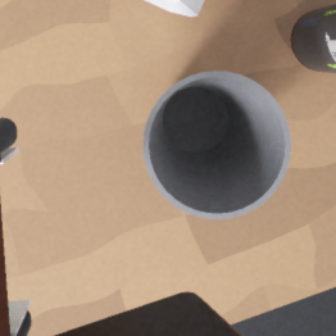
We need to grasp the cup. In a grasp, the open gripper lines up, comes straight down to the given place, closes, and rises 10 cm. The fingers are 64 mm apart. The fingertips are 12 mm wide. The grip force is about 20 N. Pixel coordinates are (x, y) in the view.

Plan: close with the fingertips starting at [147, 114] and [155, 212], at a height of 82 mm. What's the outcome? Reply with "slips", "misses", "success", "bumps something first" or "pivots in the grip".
bumps something first
